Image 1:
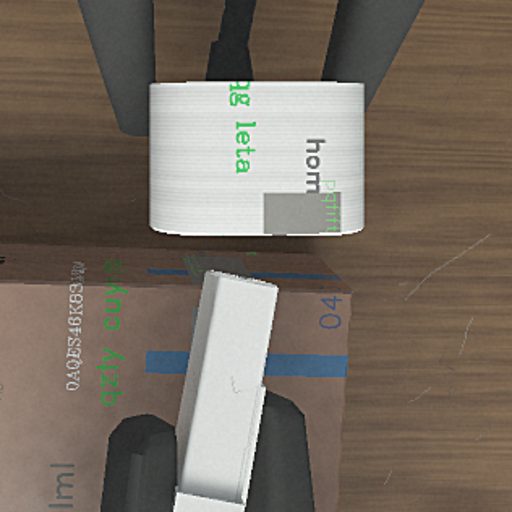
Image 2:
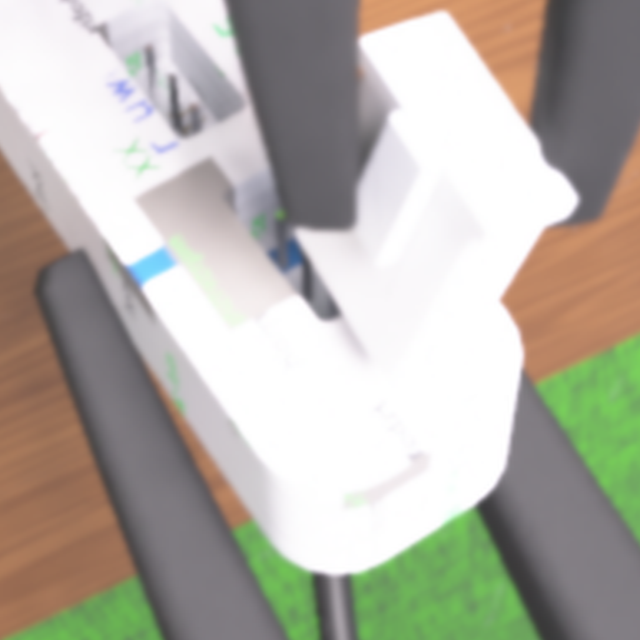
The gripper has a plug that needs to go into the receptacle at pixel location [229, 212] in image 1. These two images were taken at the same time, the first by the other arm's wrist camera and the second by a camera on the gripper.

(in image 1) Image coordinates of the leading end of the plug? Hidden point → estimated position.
x=239, y=277

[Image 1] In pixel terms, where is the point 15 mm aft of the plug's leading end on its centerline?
x=215, y=408

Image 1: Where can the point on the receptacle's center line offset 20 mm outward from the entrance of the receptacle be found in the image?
x=229, y=367

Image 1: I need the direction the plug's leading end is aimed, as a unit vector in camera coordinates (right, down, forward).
[0.19, -0.97, 0.14]

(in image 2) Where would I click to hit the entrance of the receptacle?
x=305, y=238

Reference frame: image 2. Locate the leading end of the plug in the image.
x=375, y=296

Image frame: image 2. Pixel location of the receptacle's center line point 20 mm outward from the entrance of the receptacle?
x=301, y=93

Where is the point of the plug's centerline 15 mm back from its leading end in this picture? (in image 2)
x=428, y=193

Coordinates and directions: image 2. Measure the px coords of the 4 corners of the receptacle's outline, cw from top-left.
x=219, y=193, x=290, y=155, x=395, y=285, x=321, y=327

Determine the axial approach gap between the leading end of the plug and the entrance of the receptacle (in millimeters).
6.3

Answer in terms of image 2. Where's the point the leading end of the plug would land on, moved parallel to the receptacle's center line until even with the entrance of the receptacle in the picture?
x=374, y=336

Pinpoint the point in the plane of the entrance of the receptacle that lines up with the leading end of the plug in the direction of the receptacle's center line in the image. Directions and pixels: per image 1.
x=239, y=223

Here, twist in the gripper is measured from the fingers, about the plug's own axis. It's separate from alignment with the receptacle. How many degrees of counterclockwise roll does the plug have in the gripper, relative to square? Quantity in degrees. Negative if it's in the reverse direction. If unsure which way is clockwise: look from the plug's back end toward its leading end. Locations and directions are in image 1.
29

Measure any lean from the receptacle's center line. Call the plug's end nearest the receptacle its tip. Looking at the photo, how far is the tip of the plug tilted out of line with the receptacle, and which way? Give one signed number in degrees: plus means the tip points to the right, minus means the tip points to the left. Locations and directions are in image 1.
10°

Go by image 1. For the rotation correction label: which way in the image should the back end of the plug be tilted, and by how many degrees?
Right, 10°

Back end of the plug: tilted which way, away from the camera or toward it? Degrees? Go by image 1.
Toward the camera, 9°

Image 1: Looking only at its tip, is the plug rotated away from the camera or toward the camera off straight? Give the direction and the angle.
Away from the camera, 9°

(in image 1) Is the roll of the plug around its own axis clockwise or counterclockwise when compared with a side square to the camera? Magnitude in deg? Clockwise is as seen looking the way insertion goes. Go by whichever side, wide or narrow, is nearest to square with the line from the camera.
8° clockwise

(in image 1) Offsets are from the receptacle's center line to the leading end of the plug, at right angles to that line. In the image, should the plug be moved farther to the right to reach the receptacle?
No

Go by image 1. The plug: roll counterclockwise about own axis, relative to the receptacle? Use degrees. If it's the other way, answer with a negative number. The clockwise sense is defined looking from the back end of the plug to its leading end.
-3

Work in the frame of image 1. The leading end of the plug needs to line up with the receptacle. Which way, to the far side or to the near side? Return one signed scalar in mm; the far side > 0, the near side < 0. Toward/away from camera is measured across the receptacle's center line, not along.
11.2

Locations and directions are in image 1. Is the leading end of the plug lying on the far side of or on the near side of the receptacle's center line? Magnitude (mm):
11.2 mm to the near side
